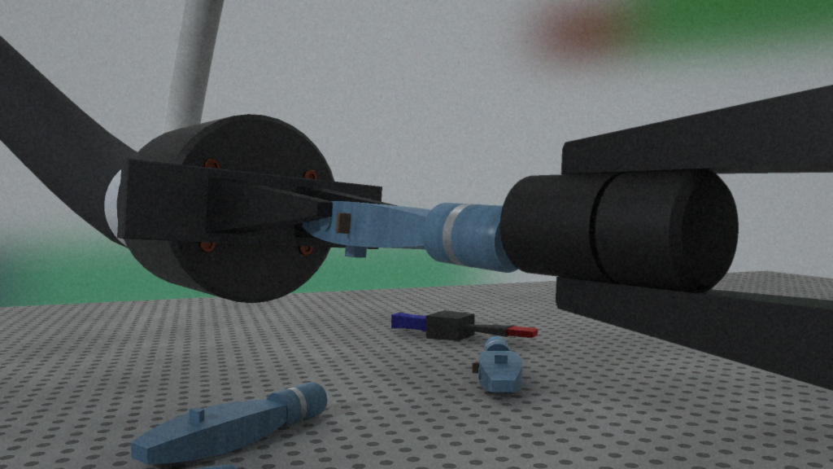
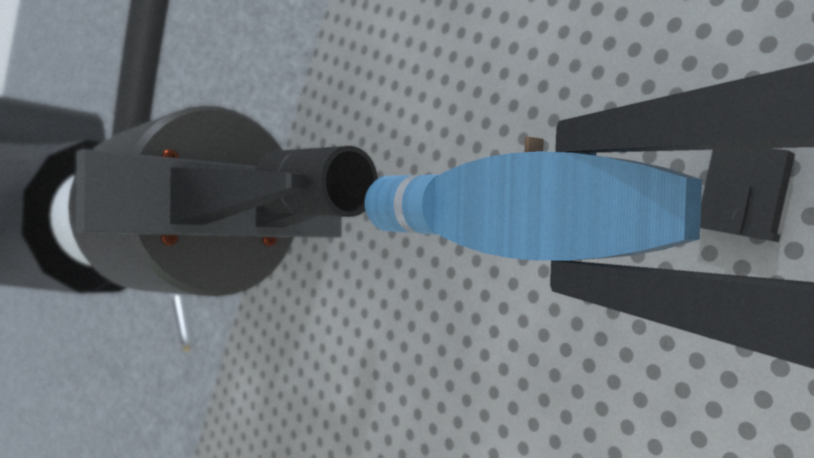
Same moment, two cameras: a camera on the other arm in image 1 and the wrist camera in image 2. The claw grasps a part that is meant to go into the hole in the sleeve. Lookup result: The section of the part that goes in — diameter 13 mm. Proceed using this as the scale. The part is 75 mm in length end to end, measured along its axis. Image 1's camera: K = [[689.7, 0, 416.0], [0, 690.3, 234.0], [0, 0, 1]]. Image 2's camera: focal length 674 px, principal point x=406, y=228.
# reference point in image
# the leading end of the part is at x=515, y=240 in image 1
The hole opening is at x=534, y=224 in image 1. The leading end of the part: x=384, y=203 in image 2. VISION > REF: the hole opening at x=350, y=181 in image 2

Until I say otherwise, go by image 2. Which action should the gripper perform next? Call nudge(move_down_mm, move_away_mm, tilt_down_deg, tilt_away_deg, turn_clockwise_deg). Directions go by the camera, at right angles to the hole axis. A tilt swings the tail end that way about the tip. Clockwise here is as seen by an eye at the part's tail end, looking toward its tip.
nudge(-5.1, -2.9, 1, 2, 0)
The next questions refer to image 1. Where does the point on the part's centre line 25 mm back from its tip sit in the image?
x=433, y=231
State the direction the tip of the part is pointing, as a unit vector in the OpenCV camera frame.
[0.62, 0.07, -0.78]
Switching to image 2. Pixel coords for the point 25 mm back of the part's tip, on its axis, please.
x=459, y=204
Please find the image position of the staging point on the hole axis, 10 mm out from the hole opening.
x=376, y=181
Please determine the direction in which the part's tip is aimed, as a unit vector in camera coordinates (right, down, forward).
[-0.65, -0.04, 0.76]
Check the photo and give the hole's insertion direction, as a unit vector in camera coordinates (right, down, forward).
[-0.67, -0.05, 0.74]
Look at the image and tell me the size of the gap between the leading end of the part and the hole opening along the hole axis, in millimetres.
9.3
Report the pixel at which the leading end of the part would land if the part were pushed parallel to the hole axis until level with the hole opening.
x=359, y=202
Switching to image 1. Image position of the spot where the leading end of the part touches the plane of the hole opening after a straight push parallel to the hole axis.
x=552, y=242
